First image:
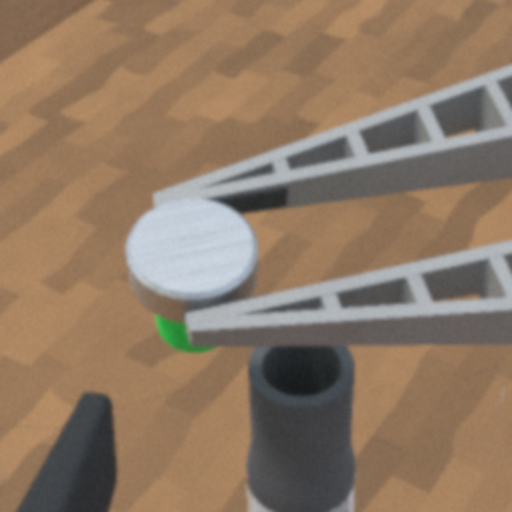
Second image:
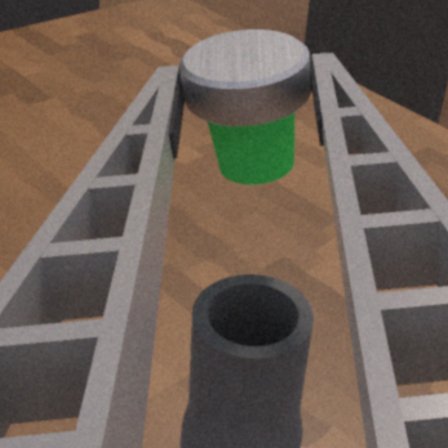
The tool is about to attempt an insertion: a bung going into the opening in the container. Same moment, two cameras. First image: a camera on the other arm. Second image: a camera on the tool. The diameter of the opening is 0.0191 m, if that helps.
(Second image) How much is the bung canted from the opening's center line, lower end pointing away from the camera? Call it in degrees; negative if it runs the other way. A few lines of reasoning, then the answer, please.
If it were straight, the bung would be seen about 58° from end-on
It's seen about 58° from end-on
Its rear end leans 58 - 58 = 0°
=> 0

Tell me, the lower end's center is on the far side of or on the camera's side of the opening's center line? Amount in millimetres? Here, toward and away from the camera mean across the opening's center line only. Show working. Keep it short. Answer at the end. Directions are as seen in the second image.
The second image: lower end at [257, 163], opening at [253, 313]
The first image: lower end at [195, 321], opening at [301, 366]
Let g be the gap along the axis, d the offset away from the second image's camera, and s the offset to the right in the second image
s ≈ -2.1 mm
In the second image it looks 32.5 mm out along the axis: 0.73 g + 0.68 d + 0.01 s = 32.5
In the first image it looks -23.1 mm across the axis (right is positive): -0.98 d - 0.22 s = -23.1
Solving: g = 22.2 mm, d = 24.0 mm
=> Far side, 24.0 mm

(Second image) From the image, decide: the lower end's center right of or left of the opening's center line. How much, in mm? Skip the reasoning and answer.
Left, 2.1 mm

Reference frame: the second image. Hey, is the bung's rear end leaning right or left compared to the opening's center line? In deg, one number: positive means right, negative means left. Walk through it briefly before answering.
Lower end at [257, 163]
20 mm back along its center line: [247, 82]
If it were straight, that would be at [264, 82]
The difference has a component of 16.9 px left
At about 4.9 px/mm, that's 16.9 / 4.9 = 3.4 mm
Its rear end leans asin(3.4 / 20) = 10° that way, so its lower end points right
=> -10
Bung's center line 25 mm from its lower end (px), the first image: [192, 248]
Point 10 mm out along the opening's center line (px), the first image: [301, 336]
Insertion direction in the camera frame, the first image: [-0.03, 0.71, 0.70]
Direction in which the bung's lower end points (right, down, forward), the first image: [-0.08, 0.59, 0.81]
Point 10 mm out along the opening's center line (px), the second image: [256, 277]
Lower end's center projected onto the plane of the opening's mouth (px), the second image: [250, 242]
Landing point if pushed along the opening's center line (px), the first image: [201, 389]

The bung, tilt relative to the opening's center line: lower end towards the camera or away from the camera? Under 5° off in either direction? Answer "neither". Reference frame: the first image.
Away

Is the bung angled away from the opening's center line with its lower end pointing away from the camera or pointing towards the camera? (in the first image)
Away
